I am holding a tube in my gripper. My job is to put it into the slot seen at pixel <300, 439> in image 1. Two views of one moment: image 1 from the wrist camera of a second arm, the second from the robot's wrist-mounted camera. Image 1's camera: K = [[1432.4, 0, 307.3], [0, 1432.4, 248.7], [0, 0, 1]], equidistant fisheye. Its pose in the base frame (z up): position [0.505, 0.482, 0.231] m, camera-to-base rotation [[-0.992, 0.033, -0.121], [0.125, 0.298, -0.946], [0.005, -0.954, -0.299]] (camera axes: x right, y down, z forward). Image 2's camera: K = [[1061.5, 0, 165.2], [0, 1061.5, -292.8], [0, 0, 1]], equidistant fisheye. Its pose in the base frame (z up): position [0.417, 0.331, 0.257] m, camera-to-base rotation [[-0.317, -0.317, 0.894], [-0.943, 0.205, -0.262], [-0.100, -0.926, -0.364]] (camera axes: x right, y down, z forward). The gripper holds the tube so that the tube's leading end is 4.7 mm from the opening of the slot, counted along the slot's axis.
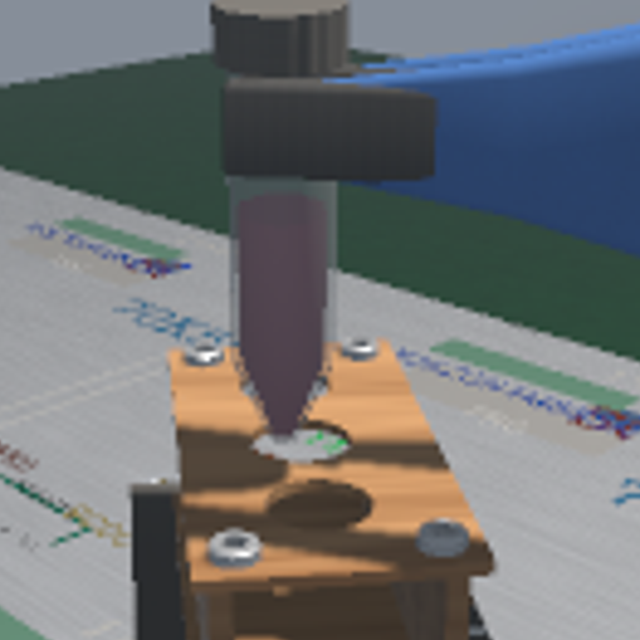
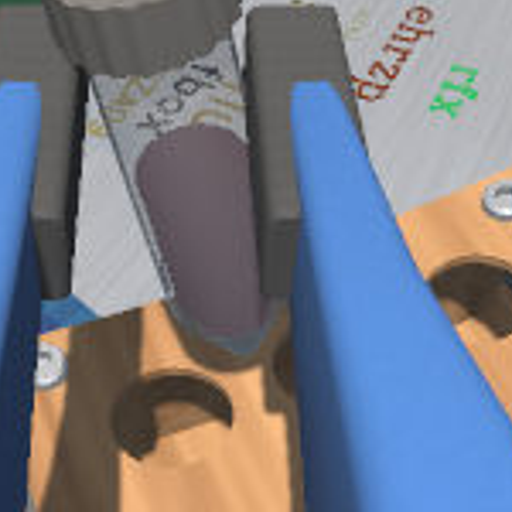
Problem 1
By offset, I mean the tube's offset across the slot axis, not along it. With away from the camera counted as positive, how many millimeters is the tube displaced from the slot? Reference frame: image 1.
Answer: -9.7 mm
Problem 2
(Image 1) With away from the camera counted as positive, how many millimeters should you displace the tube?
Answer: 9.7 mm
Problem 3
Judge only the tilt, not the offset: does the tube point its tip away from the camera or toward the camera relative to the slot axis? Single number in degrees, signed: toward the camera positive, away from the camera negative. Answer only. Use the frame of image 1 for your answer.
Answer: -6
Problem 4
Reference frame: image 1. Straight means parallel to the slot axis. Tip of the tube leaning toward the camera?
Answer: No
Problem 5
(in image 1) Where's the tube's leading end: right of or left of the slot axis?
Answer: left
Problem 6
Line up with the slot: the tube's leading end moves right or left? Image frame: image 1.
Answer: right
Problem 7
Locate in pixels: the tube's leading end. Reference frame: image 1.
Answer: [283, 438]
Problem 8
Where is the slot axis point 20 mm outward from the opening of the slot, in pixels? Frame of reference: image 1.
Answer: [300, 305]
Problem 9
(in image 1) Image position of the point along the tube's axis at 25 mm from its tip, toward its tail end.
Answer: [282, 267]
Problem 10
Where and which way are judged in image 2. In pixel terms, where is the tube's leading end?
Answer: [245, 345]
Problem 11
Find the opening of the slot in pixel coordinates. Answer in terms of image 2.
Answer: [331, 359]
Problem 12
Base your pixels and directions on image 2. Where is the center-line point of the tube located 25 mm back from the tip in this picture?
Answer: [206, 215]
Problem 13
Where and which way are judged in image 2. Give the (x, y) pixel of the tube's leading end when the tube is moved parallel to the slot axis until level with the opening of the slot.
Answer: [247, 365]
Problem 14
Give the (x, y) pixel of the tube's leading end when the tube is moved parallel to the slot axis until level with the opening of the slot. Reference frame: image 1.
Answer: [283, 469]
